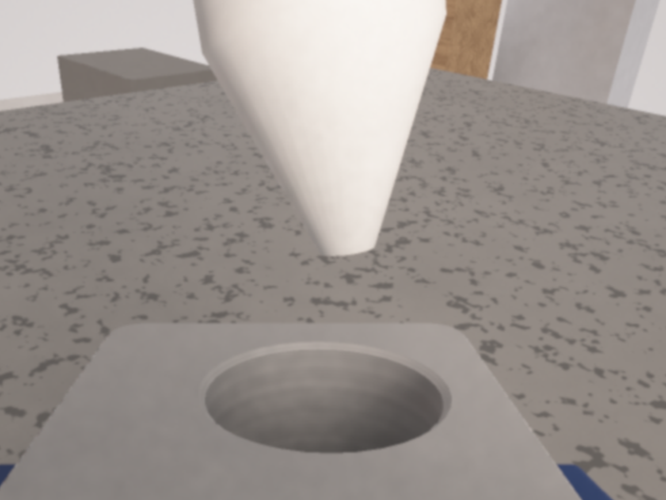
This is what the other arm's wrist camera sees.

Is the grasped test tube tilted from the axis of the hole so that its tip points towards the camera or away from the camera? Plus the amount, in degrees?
2° towards

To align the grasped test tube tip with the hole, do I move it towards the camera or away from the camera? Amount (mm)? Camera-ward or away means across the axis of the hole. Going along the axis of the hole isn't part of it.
6 mm towards

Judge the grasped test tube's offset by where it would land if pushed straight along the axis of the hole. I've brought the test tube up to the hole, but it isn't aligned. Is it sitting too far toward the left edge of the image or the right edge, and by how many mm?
The right edge, 2 mm

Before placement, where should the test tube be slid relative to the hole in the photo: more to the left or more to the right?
It should be slid more to the left.

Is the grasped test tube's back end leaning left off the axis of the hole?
Yes

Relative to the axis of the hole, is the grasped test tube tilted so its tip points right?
Yes

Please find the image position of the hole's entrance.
(323, 387)

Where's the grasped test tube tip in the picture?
(347, 249)

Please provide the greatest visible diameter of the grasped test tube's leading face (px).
55

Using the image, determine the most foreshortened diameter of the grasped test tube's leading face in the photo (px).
11

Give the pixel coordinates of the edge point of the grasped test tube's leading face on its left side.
(319, 252)

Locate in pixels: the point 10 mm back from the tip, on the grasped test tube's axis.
(334, 139)

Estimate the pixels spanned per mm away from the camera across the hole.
4.7

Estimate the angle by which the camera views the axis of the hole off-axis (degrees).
65

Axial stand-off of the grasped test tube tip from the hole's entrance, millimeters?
12 mm

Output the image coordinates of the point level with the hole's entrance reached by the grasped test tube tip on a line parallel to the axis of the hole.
(343, 362)

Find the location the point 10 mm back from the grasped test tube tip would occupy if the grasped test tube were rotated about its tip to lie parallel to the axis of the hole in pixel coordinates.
(350, 138)
